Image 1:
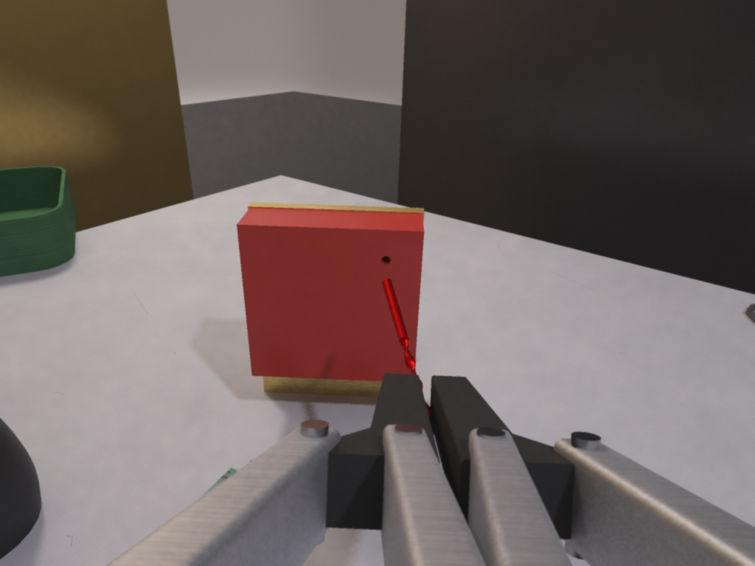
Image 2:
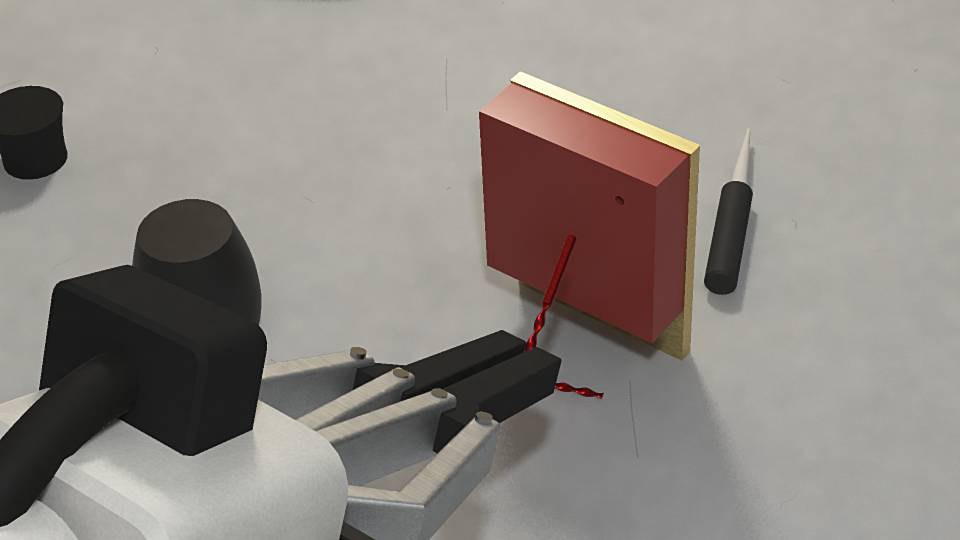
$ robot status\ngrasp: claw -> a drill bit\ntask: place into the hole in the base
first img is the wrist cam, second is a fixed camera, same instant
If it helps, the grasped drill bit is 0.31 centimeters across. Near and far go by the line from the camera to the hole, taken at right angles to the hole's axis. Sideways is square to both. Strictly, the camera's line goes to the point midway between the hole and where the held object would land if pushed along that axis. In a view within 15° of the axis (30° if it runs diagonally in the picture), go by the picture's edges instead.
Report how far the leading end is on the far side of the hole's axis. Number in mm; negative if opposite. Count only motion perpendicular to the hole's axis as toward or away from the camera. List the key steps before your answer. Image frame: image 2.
Image 2: leading end at (572, 236), hole at (619, 200)
Image 1: leading end at (386, 281), hole at (385, 260)
Let g be the gap along the axis, d the offset away from image 2's camera, and s the offset downward in image 2
s ≈ -2.1 mm
In image 2 it looks 18.1 mm out along the axis: 0.77 g + 0.64 d = 18.1
In image 1 it looks 0.6 mm across the axis (right is positive): -0.53 d + 0.85 s = 0.6
Solving: g = 27.2 mm, d = -4.5 mm
So: -4.5
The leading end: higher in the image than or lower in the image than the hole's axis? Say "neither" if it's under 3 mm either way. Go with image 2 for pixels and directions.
neither
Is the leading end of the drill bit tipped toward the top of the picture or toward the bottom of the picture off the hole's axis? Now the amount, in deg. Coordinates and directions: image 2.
Up, 23°
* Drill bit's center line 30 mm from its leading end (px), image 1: (408, 355)
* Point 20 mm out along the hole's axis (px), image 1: (384, 284)
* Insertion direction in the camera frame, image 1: [0.04, -0.45, 0.89]
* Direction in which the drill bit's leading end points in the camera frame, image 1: [-0.20, -0.72, 0.67]
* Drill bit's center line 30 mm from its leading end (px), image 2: (540, 320)
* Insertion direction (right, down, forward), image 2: [0.60, -0.56, 0.57]
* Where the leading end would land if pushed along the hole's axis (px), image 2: (621, 189)
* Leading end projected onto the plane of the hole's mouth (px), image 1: (388, 248)
